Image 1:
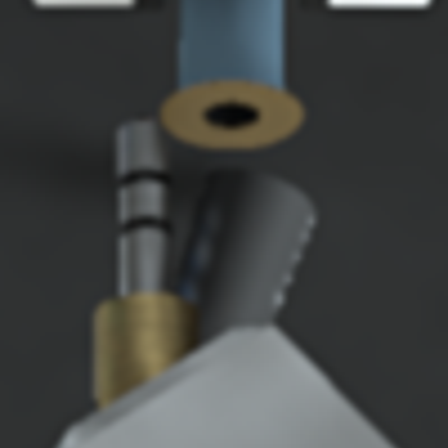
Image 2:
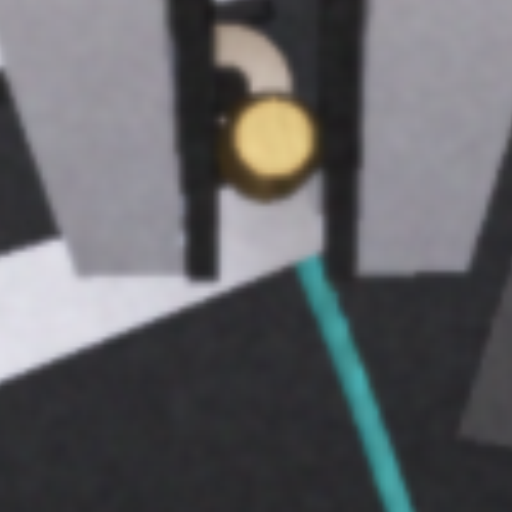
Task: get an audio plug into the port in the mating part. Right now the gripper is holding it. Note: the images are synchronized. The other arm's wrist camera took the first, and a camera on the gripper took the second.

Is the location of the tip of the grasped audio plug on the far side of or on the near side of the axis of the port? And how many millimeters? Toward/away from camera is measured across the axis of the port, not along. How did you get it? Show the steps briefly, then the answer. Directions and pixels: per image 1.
Leading end at [143, 125], port at [231, 115]
Gap along the axis ≈ 0.2 mm
Pushed straight in, it lands at [143, 122]
Its miss has a component of 8.3 px to the far side
Scale that way ≈ 6.77 px/mm
Offset = 8.3 / 6.77 = 1.2 mm
=> Far side, 1.2 mm
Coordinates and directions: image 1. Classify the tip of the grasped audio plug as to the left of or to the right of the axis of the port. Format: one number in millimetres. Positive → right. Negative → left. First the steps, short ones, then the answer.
Leading end at [143, 125], port at [231, 115]
Gap along the axis ≈ 0.2 mm
Pushed straight in, it lands at [143, 122]
Its miss has a component of 87.6 px left
Scale that way ≈ 14.28 px/mm
Offset = 87.6 / 14.28 = 6.1 mm
=> -6.1
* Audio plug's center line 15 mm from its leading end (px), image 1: [147, 326]
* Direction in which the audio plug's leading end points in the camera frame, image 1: [-0.04, -0.87, 0.50]
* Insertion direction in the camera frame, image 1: [0.00, -0.85, 0.53]
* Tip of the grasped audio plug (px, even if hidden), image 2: [262, 163]
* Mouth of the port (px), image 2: [224, 90]
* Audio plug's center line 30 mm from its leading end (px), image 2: [270, 145]
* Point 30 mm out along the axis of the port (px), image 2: [216, 80]
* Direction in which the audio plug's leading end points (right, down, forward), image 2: [-0.02, 0.01, 1.00]
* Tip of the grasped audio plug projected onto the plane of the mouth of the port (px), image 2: [262, 163]
